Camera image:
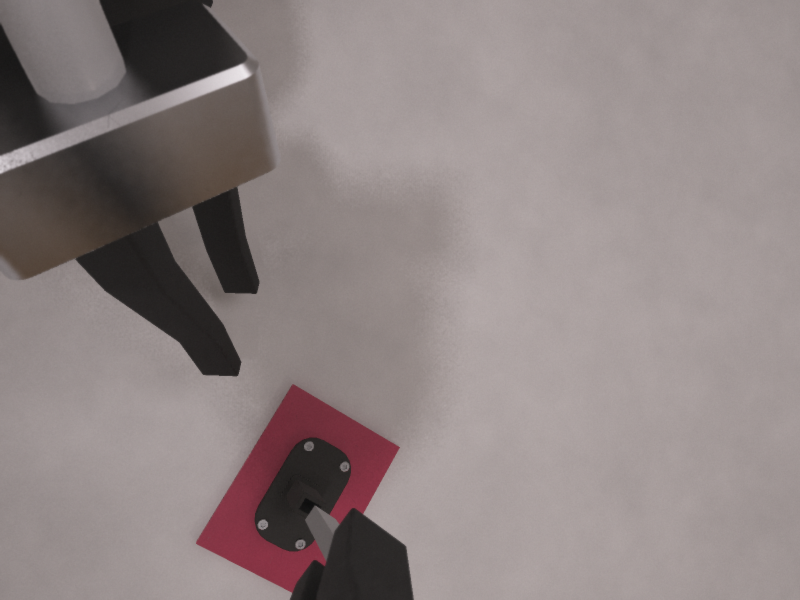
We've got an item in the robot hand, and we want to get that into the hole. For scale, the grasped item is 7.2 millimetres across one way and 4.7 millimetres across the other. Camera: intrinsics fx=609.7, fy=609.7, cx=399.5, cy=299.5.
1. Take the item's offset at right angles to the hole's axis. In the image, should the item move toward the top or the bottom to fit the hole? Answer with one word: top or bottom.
bottom

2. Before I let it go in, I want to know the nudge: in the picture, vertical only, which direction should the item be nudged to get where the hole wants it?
Down

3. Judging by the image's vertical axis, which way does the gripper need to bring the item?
Down

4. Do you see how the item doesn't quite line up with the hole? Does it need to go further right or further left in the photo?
It needs to go further right.

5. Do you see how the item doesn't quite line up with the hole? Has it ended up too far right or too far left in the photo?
It's ended up too far left.

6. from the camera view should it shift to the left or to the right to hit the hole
to the right
